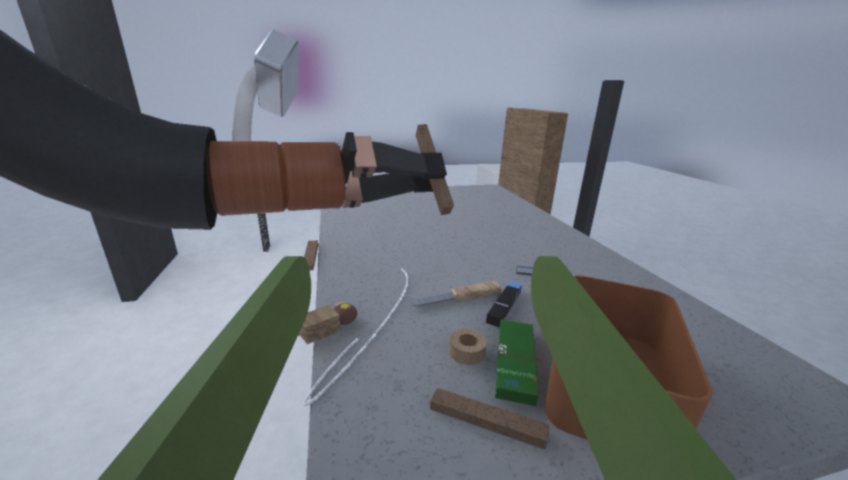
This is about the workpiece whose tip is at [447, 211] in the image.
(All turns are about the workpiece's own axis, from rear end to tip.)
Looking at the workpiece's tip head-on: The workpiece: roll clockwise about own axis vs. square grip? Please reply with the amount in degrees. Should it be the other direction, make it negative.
-9
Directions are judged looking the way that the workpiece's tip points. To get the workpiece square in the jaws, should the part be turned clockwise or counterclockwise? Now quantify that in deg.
Counterclockwise, 9 degrees
